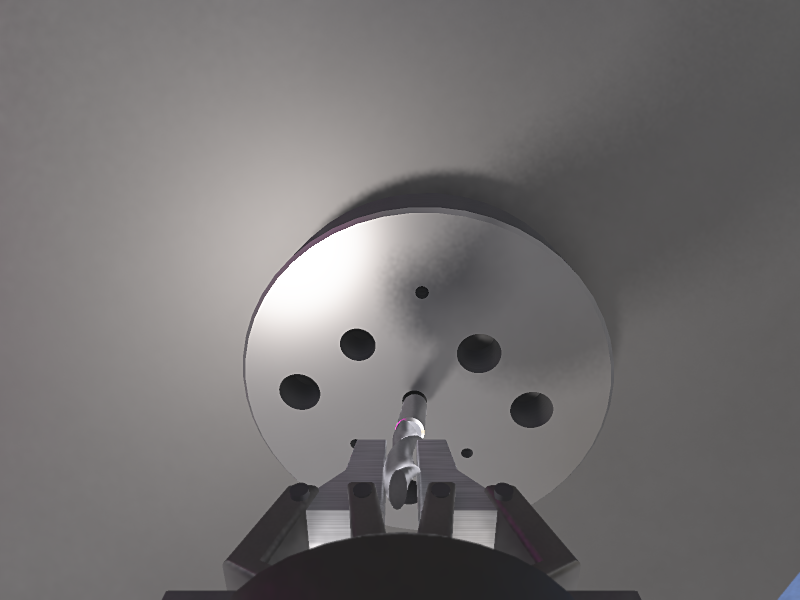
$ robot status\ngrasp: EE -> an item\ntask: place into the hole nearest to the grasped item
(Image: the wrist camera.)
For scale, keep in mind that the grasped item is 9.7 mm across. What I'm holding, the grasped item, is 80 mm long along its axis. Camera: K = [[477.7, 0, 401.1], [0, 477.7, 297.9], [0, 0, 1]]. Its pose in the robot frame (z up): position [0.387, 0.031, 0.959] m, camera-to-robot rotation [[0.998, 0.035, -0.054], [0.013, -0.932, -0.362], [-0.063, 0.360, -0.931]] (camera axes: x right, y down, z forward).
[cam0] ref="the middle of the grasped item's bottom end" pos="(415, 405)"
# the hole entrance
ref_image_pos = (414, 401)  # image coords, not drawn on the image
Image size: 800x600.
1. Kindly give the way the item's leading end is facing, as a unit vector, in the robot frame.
[0.02, -0.34, -0.94]

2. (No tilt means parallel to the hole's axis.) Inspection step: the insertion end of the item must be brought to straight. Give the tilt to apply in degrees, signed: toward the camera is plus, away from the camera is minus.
20°

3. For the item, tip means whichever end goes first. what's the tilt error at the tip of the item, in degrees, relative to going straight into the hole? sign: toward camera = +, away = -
-20°

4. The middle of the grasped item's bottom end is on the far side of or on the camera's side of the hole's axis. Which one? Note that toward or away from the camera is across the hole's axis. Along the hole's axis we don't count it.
camera's side

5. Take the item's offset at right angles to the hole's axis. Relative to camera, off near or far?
Near

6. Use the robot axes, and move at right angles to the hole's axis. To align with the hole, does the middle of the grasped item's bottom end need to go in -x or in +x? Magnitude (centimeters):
0.04 cm -x

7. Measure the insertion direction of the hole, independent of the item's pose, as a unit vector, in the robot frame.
[0.00, 0.00, -1.00]

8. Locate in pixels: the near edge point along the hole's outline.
(415, 390)

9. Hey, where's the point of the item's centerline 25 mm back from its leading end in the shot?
(411, 423)

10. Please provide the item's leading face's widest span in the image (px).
19

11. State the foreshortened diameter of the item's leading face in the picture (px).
19

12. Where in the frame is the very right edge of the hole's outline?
(426, 402)

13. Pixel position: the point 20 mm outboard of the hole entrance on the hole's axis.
(412, 430)

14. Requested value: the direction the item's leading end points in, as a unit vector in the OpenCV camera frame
[0.08, -0.02, 1.00]

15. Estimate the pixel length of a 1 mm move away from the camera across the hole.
2.0

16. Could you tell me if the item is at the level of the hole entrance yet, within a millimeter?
no

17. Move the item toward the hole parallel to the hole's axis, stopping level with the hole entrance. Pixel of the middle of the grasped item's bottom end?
(415, 396)

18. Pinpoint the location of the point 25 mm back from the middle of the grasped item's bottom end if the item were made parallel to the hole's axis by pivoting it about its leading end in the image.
(412, 446)

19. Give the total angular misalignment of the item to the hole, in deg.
20
